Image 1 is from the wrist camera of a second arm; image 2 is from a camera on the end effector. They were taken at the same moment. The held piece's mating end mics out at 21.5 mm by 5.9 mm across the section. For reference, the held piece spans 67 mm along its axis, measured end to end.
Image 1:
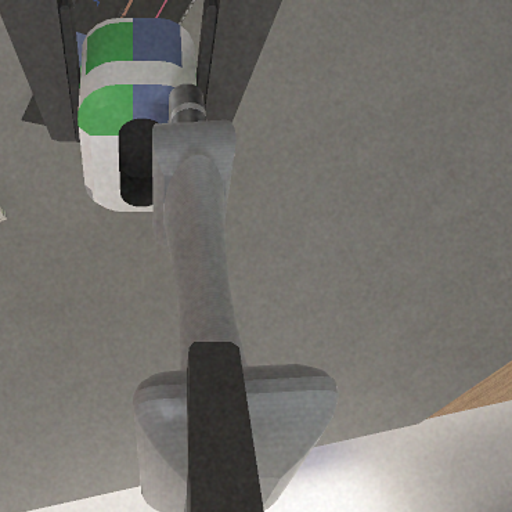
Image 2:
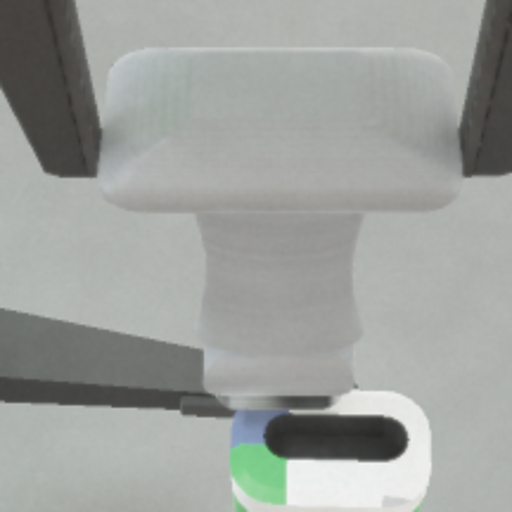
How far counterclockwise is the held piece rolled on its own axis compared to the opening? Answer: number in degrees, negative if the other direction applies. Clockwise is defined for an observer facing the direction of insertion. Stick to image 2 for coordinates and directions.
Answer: 2
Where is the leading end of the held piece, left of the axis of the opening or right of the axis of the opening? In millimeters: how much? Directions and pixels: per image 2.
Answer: Left, 10 mm
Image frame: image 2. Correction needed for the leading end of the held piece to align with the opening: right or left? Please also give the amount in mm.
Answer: Right, 10 mm
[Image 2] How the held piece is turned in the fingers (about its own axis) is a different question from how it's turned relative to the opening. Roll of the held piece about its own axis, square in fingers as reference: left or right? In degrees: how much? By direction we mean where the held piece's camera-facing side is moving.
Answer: 0°
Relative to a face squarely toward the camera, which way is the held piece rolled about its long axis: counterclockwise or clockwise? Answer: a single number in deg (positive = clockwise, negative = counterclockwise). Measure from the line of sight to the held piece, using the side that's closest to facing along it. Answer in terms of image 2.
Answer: 0
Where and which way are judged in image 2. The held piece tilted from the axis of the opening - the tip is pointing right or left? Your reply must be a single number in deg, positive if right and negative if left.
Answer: 0
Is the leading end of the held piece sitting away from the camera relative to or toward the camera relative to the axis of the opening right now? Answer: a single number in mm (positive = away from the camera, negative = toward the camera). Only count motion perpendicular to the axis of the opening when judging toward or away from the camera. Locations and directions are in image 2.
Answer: 7
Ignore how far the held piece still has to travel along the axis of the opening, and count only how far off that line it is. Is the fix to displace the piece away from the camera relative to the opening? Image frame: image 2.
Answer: No
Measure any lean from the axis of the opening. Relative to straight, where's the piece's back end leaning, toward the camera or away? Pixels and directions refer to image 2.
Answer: It's leaning away from the camera.
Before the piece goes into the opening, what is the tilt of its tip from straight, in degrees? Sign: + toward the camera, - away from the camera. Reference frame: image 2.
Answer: +3°
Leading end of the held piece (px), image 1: [183, 129]
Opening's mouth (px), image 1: [141, 166]
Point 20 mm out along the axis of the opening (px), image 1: [142, 250]
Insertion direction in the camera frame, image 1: [0.00, -0.88, 0.47]
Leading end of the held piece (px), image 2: [278, 395]
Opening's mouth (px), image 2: [336, 437]
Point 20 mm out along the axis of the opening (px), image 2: [342, 376]
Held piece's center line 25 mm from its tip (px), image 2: [279, 306]
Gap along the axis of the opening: 0 mm
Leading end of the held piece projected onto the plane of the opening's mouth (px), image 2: [278, 396]
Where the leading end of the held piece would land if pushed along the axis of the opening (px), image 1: [183, 128]
